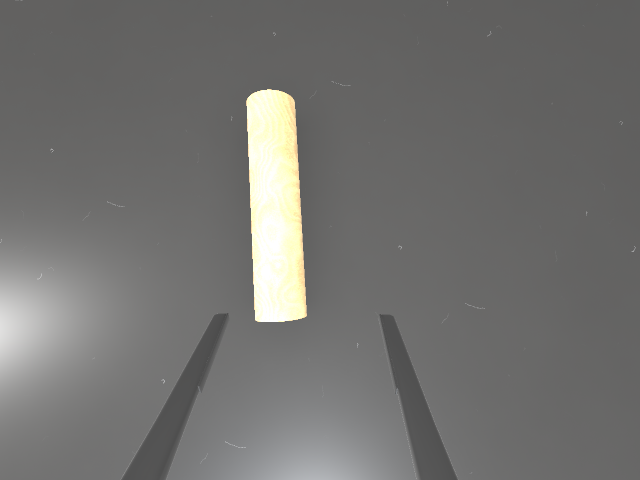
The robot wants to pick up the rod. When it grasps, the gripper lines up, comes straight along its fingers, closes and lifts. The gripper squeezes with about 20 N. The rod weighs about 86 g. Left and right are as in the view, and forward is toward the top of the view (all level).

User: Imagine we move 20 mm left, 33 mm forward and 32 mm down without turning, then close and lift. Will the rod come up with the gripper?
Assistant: No

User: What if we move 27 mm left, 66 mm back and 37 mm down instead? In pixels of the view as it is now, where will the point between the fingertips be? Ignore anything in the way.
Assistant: (263, 415)

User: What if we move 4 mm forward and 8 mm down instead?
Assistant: (304, 307)

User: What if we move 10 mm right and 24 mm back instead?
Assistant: (322, 364)

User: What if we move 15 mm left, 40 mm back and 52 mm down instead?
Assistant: (286, 364)
